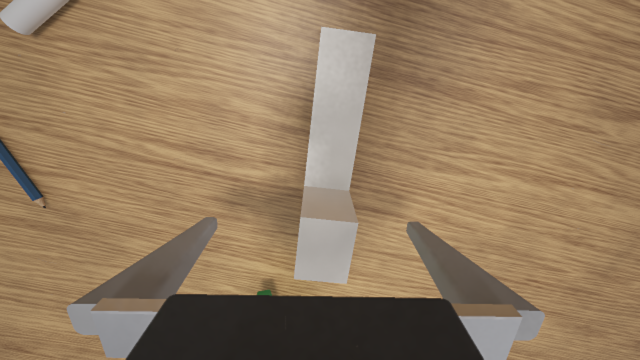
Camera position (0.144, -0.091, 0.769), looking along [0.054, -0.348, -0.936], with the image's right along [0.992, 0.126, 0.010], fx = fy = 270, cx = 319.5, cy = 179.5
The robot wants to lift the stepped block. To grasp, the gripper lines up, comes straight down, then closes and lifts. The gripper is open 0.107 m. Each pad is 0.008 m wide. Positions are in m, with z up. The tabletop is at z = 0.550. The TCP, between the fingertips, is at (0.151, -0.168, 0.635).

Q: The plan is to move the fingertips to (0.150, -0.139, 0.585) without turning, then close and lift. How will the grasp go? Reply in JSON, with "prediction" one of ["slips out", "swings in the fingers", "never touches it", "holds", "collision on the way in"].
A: {"prediction": "never touches it"}
